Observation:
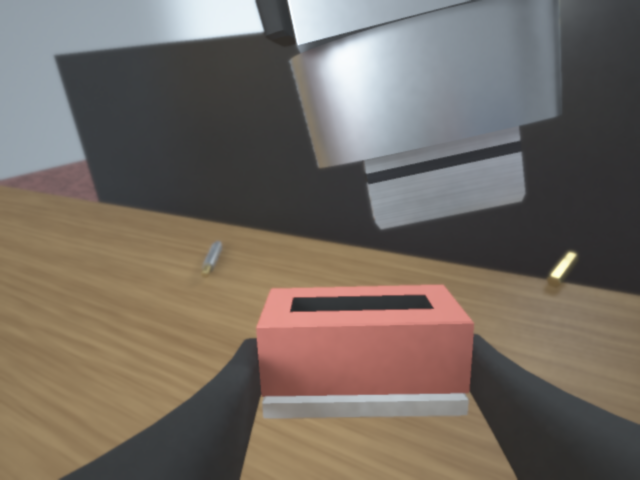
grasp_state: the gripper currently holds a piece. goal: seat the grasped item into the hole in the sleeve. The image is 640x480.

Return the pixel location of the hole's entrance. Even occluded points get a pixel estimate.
(360, 302)

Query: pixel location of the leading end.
(445, 212)

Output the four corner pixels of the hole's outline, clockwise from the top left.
(292, 297), (425, 294), (434, 309), (289, 312)

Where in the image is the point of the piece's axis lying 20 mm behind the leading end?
(432, 122)

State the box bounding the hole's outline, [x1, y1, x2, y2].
[289, 294, 434, 312]

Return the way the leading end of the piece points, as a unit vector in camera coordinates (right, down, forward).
[0.22, 0.95, 0.23]

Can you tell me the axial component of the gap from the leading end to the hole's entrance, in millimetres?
20

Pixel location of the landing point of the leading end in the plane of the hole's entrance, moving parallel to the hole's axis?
(441, 294)

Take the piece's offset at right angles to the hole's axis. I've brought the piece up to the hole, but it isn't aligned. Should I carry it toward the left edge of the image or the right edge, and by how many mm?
The left edge, 19 mm

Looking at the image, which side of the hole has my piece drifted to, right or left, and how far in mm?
Right, 19 mm

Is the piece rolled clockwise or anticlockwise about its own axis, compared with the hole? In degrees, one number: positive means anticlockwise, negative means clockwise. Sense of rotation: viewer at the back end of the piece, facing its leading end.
-2

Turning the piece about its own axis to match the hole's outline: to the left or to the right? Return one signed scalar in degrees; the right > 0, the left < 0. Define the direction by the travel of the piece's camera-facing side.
2

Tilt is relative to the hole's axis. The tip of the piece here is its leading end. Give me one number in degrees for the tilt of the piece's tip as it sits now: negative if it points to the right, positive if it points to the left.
-11°

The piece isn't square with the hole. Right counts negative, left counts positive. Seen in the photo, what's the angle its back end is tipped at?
11°

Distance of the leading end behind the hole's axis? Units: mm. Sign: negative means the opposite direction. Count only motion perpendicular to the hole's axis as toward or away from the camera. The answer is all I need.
8
